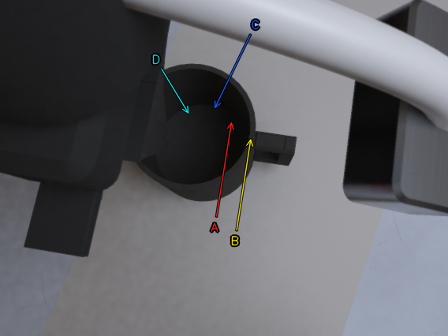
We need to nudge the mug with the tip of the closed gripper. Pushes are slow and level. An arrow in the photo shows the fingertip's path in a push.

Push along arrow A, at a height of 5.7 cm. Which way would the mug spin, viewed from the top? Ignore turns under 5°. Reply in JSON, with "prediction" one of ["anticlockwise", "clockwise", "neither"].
{"prediction": "anticlockwise"}
